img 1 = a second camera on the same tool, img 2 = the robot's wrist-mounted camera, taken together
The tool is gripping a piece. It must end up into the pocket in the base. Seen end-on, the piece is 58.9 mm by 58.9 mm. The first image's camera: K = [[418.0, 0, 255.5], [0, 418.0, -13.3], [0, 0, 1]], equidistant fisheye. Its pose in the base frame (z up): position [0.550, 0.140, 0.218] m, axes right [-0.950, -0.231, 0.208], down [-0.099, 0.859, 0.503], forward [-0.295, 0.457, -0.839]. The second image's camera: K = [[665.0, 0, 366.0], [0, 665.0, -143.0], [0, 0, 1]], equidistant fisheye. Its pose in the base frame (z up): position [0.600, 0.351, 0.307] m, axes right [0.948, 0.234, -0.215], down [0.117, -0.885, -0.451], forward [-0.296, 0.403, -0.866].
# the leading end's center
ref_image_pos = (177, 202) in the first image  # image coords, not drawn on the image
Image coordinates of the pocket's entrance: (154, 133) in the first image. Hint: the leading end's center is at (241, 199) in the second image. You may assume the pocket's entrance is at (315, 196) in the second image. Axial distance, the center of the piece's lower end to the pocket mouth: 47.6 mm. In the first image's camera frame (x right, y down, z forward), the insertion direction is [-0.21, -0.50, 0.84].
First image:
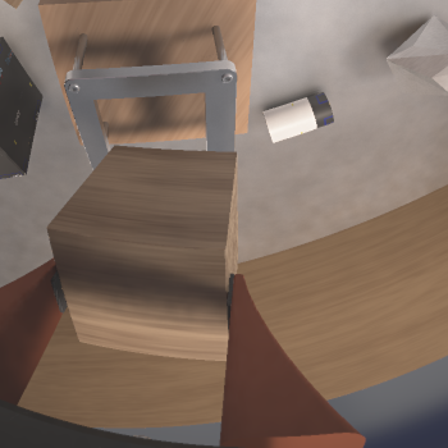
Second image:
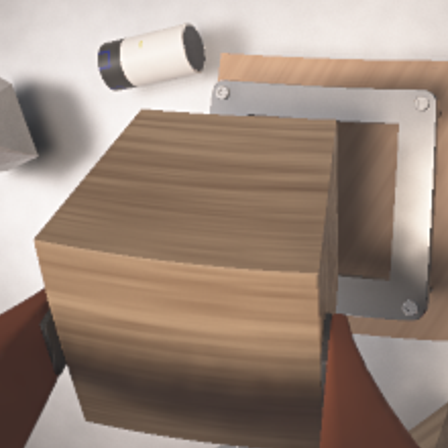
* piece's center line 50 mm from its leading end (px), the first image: (156, 263)
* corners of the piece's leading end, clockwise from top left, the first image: (114, 144), (237, 151), (238, 250), (127, 242)
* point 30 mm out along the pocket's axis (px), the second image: (288, 198)
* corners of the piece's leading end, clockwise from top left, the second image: (141, 108), (336, 118), (338, 276), (161, 263)
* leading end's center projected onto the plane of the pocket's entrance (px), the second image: (291, 196)
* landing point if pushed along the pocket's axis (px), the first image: (170, 130)
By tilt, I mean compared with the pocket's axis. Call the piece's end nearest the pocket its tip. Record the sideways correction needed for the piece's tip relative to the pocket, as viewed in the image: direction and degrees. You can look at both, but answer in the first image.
Left, 14°
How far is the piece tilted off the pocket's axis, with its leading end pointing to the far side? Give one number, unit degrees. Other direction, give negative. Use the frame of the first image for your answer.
29
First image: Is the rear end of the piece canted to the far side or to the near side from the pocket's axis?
near side
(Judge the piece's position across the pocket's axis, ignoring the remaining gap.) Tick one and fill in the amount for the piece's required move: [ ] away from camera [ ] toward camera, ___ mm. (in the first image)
Away from camera, 1.6 mm
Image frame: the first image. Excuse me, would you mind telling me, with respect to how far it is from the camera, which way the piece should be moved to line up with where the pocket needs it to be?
Farther from the camera
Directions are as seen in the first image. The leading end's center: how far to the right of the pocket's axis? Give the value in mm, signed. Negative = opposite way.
9.2
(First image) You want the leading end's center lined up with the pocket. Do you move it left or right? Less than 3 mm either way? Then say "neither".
left
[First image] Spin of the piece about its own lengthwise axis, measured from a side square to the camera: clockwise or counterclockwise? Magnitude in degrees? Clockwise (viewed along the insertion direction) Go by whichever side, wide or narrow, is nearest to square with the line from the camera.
counterclockwise, 19 degrees
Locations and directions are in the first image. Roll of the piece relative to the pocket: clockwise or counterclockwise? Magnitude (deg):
0 degrees
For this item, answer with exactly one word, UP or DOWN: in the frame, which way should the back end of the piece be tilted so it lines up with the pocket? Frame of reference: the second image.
UP
